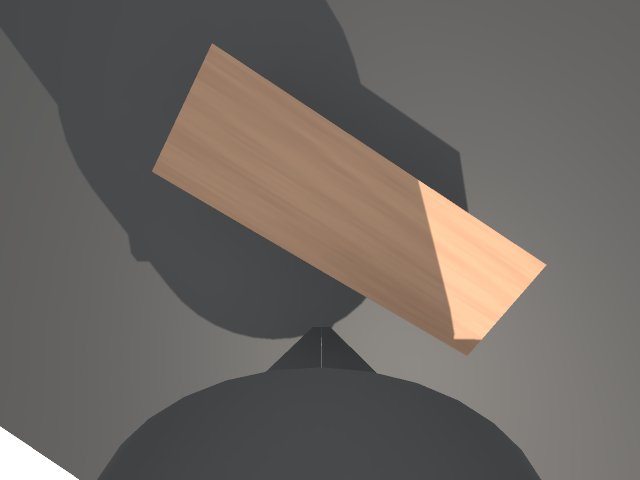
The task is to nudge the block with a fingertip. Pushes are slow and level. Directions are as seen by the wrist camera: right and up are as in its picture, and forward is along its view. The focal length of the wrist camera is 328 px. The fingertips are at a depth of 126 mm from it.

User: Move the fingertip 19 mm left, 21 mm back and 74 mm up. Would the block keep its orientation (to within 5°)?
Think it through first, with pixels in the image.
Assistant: The push goes from [321, 338] to [261, 126].
In the image, it goes mostly up.
The center of mass is at [349, 204]. Projected to the push's height, it's at [345, 195].
The push's line passes left of the center of mass.
Pushing up, left of the center of mass, turns it clockwise.
Answer: No
